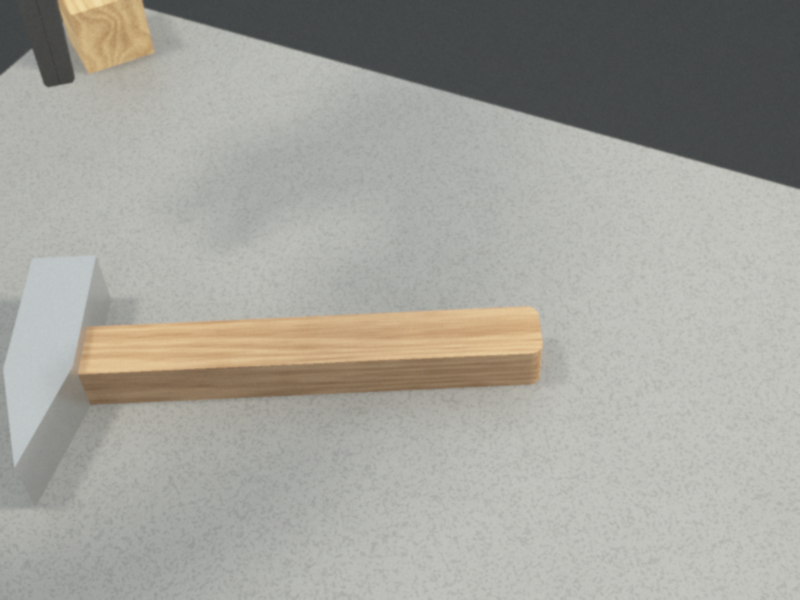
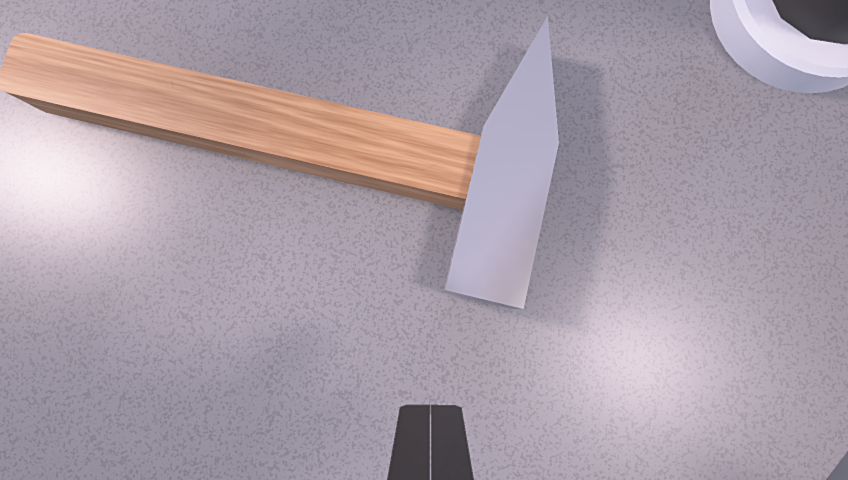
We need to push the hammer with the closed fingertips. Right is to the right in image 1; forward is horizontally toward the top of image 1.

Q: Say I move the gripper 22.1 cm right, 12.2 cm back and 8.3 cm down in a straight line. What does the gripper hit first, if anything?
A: Nothing
